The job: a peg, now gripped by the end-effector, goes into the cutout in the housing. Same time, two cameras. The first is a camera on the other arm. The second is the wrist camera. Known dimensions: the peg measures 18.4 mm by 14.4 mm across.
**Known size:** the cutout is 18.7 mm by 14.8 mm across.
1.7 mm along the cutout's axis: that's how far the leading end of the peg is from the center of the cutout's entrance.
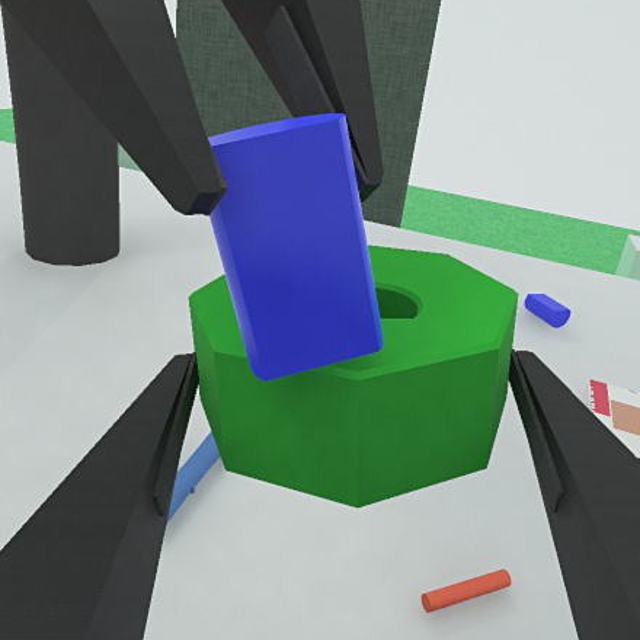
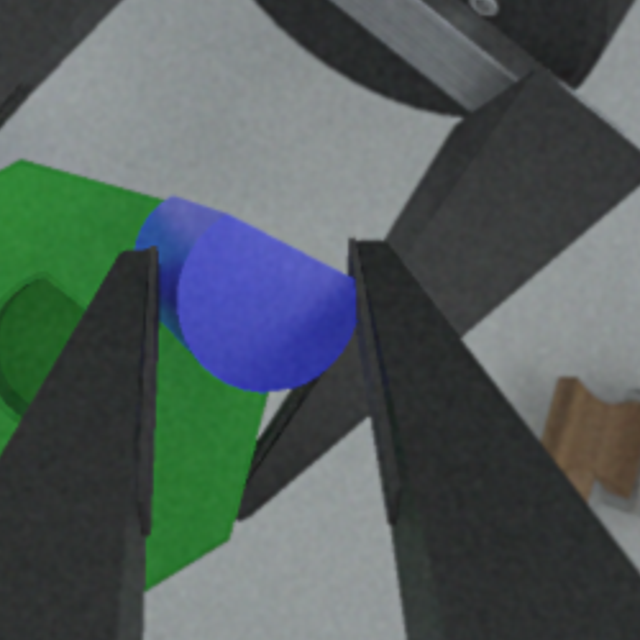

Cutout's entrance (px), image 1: (361, 303)
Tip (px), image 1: (316, 348)
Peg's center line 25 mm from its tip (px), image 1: (276, 165)
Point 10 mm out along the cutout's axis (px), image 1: (362, 246)
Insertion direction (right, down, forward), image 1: [0.01, 0.93, 0.37]
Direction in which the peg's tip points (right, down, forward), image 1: [0.18, 0.91, 0.36]
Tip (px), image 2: (207, 260)
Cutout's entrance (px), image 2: (64, 351)
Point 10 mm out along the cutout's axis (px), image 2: (59, 360)
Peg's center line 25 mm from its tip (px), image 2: (259, 290)
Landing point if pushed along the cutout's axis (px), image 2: (205, 260)
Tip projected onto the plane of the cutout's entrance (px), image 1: (316, 359)

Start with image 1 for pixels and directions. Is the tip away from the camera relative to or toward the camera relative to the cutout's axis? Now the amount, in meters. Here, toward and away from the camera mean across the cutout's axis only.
Toward, 0.0194 m

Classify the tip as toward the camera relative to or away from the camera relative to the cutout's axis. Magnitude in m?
Toward, 0.0194 m

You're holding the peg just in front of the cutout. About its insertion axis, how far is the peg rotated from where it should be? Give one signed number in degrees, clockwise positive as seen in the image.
-12°

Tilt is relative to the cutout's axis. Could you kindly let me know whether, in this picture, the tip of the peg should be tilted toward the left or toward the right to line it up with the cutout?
The tip should be tilted toward the left.

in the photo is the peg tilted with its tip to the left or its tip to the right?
right

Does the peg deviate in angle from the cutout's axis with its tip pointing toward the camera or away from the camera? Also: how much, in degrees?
0°
